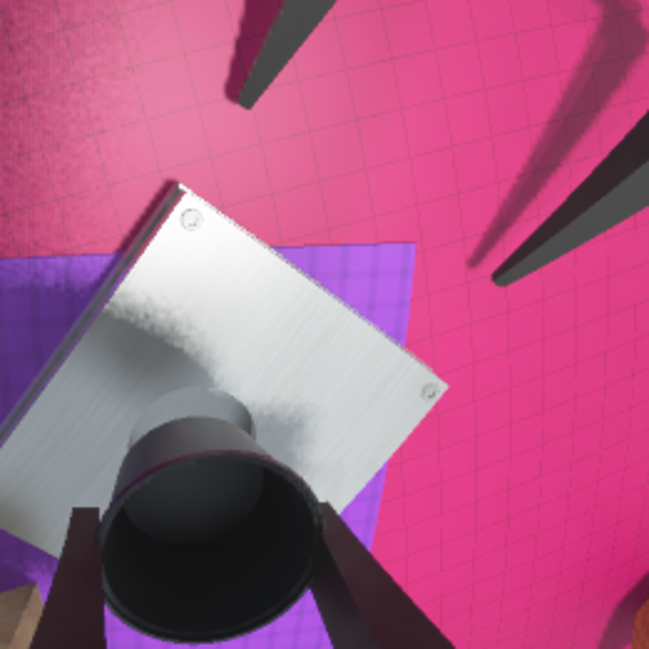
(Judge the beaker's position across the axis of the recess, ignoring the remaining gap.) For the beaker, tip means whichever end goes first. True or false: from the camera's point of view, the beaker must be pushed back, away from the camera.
True
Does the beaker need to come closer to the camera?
No.
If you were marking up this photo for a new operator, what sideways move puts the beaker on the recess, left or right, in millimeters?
Right, 3.5 mm
